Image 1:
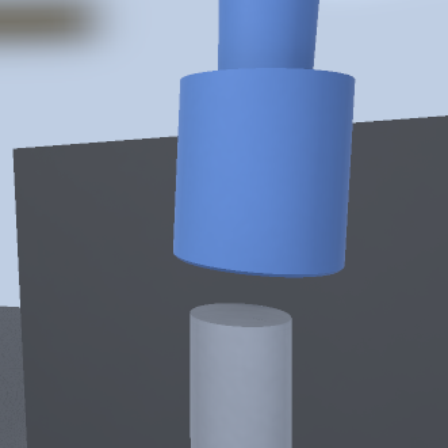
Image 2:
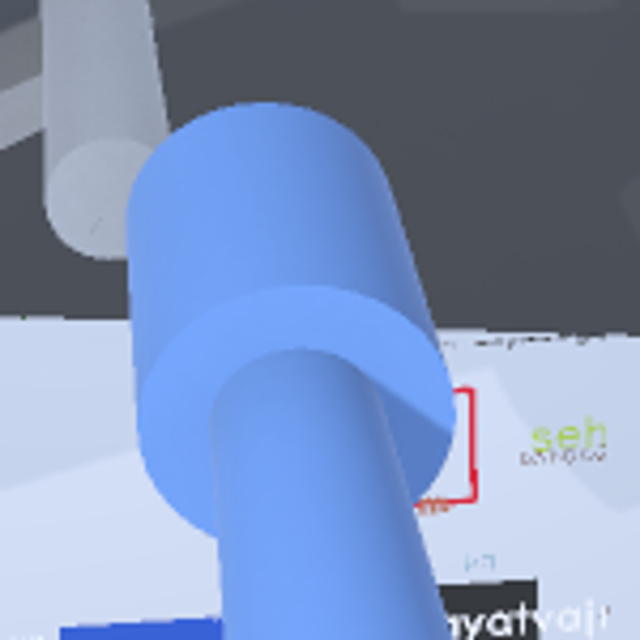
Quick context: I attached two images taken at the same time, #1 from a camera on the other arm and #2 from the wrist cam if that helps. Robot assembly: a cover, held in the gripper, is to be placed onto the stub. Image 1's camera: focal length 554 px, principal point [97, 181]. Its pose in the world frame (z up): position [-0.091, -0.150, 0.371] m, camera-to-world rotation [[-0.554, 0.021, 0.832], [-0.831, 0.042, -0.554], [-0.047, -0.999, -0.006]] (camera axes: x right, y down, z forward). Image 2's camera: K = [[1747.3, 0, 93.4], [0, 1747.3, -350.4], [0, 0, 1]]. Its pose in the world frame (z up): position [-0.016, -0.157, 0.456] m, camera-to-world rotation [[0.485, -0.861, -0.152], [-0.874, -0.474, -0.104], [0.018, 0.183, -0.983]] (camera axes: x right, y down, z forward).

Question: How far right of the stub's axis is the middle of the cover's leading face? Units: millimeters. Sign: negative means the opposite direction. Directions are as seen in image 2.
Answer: 8
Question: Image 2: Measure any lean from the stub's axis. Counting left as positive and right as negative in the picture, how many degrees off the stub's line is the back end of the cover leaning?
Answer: 2°
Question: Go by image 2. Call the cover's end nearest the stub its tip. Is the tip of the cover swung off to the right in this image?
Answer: Yes.
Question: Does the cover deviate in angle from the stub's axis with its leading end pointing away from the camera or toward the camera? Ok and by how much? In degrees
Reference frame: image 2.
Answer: Toward, 3°
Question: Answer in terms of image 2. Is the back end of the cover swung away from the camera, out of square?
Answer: Yes
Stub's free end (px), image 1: [239, 314]
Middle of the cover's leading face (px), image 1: [255, 259]
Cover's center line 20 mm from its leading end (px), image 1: [265, 48]
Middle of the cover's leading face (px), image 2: [259, 219]
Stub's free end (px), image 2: [112, 199]
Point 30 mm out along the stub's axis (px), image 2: [145, 563]
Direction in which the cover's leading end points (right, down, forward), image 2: [-0.02, -0.27, 0.96]
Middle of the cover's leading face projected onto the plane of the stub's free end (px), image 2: [252, 190]
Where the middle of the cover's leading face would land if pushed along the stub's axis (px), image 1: [255, 294]
